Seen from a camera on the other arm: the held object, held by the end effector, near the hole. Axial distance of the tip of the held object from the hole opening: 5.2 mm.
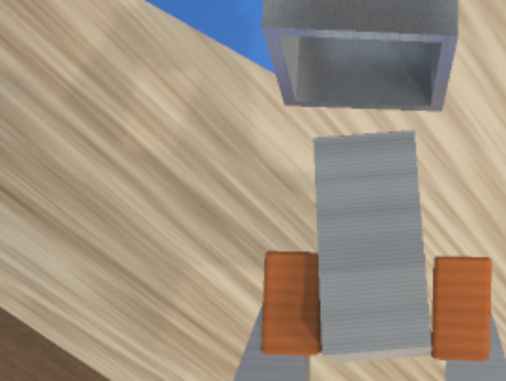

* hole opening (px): (362, 74)
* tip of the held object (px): (368, 150)
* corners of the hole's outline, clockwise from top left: (278, 35), (442, 42), (430, 106), (295, 101)
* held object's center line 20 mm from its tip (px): (376, 270)
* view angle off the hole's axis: 65 degrees
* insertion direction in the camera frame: [0.01, -0.97, 0.24]
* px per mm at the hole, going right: 7.0
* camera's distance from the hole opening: 11.1 cm
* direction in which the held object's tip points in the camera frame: [-0.08, -0.97, 0.24]
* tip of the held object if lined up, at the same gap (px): (361, 108)
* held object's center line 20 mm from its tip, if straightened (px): (365, 270)
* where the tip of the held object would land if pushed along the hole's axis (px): (369, 121)
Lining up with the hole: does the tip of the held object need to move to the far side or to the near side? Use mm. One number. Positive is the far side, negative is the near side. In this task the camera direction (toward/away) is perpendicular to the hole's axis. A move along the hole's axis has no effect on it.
-17.7
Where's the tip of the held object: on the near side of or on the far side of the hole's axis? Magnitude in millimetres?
17.7 mm to the far side
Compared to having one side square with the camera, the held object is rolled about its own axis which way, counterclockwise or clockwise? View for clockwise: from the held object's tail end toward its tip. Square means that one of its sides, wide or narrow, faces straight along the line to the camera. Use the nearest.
counterclockwise
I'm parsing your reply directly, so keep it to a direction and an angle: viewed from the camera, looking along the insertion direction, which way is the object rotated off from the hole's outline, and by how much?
counterclockwise 5°
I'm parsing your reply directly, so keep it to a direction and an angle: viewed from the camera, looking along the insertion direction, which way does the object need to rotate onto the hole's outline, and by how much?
clockwise 5°
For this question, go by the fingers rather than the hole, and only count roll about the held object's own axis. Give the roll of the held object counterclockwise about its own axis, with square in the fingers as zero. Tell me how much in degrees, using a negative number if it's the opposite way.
0
